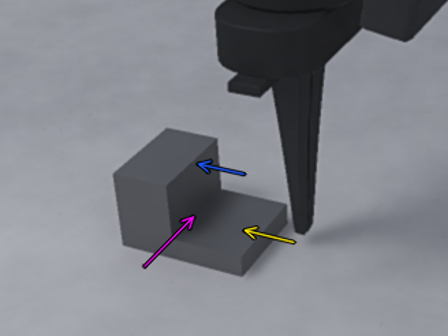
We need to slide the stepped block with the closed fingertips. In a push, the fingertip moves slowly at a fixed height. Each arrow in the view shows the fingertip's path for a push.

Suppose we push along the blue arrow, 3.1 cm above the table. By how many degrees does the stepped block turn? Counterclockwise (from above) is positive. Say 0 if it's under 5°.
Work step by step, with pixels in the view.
The push goes from [244, 174] to [198, 164].
In the view, it goes mostly left.
The center of mass is at [186, 201]. Projected to the push's height, it's at [184, 184].
The push's line passes above the center of mass.
Pushing left, above the center of mass, turns it counterclockwise.
Answer: 17
